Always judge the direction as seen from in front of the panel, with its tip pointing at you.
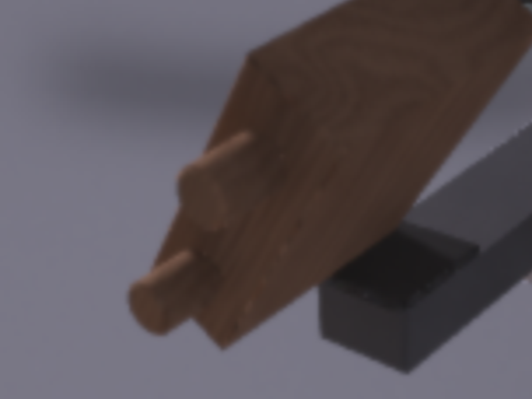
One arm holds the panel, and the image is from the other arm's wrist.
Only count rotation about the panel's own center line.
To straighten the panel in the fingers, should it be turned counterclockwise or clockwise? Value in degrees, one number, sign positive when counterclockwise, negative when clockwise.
+32

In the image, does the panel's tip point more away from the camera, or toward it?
toward
